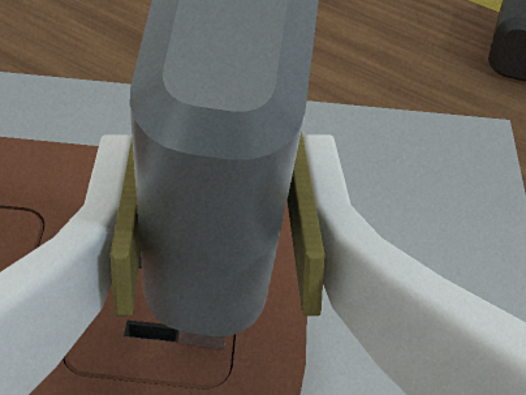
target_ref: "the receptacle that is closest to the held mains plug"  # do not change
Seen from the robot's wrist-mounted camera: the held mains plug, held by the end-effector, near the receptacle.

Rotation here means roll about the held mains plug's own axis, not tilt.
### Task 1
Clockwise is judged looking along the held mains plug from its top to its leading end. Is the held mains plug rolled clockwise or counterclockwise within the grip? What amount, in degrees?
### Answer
8° clockwise
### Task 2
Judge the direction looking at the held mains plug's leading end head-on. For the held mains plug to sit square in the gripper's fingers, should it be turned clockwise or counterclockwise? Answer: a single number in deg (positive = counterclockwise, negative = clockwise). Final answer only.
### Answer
-8
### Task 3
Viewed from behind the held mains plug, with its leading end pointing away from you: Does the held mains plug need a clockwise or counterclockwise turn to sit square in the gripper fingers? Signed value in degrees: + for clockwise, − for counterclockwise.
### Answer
-8
